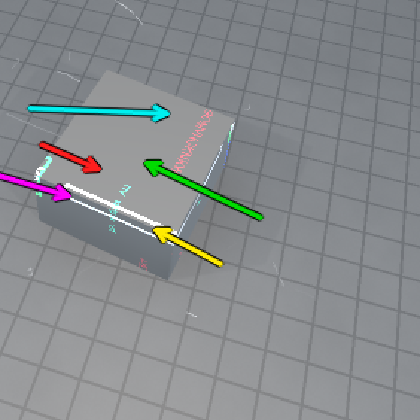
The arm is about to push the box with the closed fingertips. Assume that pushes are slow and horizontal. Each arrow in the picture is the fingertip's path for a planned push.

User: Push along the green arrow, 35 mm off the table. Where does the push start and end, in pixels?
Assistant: From [260, 217] to [147, 163]

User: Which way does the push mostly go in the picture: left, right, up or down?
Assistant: left

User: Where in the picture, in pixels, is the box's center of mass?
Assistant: [136, 170]

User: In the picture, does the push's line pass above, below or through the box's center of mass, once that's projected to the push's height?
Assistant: Through it

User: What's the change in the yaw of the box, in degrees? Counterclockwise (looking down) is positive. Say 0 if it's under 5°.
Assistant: 0
